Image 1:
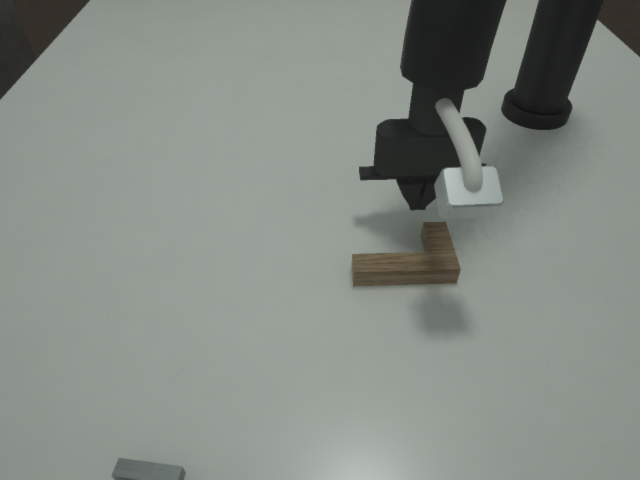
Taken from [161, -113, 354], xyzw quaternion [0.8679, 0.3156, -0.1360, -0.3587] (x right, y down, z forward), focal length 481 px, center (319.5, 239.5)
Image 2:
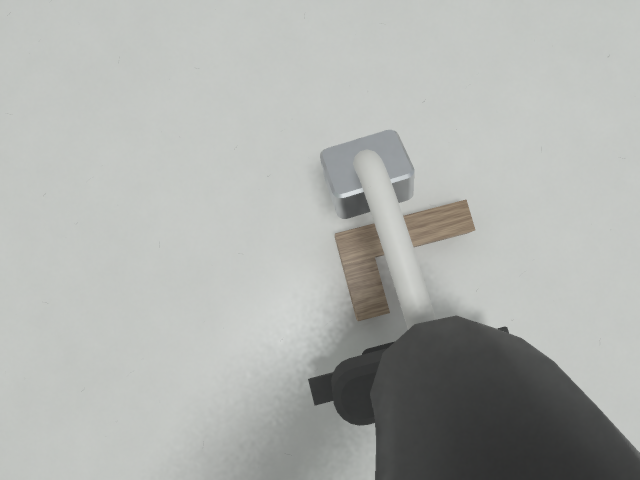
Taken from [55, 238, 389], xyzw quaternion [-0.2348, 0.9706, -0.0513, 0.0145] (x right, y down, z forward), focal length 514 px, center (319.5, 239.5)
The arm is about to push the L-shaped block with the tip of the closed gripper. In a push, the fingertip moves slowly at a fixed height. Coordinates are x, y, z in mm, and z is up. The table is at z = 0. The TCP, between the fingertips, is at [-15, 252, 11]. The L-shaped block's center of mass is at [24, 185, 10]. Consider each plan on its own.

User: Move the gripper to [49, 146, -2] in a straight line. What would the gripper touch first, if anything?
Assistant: The L-shaped block

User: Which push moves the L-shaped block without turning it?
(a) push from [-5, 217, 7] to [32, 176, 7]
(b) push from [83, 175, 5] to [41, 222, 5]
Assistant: (a)

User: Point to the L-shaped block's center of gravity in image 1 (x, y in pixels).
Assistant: [414, 260]

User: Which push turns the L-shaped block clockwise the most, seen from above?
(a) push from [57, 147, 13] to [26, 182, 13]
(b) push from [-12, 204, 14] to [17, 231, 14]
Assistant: (b)

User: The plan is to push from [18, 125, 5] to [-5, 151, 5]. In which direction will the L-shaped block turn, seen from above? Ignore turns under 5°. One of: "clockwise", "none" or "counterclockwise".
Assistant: clockwise
